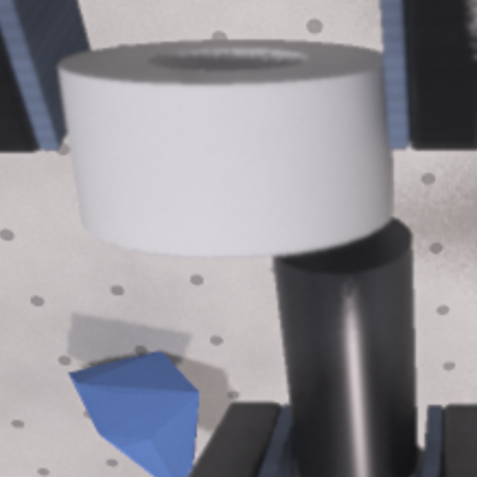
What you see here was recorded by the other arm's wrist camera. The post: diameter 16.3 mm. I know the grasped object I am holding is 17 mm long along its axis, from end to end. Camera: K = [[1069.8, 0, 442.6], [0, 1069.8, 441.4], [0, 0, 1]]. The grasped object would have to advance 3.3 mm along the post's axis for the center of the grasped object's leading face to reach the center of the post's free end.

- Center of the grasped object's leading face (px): [241, 212]
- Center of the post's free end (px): [341, 239]
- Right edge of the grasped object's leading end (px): [392, 208]
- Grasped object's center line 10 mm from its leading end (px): [234, 122]
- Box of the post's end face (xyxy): [270, 208, 412, 274]
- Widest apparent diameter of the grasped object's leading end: 311 px
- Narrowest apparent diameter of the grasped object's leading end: 81 px
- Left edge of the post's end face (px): [270, 245]
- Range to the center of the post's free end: 12.6 cm
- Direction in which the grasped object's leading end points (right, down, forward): [-0.01, 0.89, 0.46]
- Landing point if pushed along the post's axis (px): [244, 239]
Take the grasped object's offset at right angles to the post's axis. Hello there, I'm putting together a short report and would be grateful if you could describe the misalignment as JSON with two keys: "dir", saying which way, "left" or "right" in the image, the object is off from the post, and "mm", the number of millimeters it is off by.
{"dir": "left", "mm": 11.1}
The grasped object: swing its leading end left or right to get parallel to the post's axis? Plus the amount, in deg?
3° right
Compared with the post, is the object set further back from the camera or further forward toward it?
Further back
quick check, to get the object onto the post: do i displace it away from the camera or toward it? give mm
toward the camera, 1.9 mm
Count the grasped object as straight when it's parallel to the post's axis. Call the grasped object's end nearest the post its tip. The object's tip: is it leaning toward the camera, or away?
toward
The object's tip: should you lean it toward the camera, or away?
away
